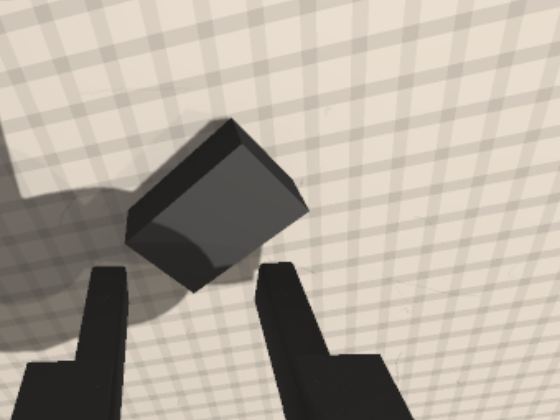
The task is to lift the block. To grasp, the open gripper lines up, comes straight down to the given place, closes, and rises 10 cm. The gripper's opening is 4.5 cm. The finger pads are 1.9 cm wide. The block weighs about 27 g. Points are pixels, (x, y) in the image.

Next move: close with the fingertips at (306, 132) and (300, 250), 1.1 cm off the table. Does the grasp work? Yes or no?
No
